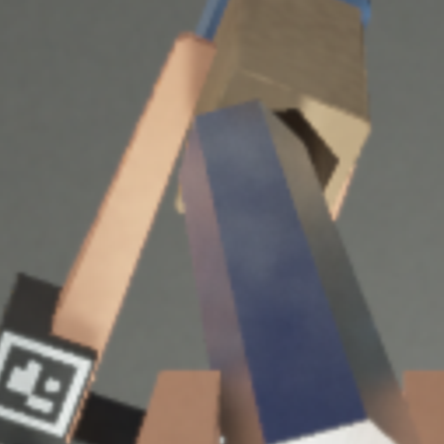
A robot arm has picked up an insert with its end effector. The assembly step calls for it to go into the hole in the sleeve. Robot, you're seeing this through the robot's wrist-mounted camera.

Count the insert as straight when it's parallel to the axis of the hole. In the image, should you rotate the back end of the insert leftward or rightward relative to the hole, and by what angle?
Leftward, 7°
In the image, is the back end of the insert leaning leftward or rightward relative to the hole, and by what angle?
Rightward, 7°
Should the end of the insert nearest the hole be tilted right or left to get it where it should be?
right
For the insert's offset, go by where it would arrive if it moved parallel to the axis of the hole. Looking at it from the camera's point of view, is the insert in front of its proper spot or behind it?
front
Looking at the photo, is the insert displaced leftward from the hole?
Yes
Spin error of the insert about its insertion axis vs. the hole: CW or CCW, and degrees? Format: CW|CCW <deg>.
CCW 6
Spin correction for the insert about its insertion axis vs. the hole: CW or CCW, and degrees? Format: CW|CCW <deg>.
CW 6
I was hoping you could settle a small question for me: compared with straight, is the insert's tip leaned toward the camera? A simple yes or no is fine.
No
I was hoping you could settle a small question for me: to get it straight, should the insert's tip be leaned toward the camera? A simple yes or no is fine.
Yes
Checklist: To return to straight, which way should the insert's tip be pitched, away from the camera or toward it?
The tip should be pitched 6° toward the camera.
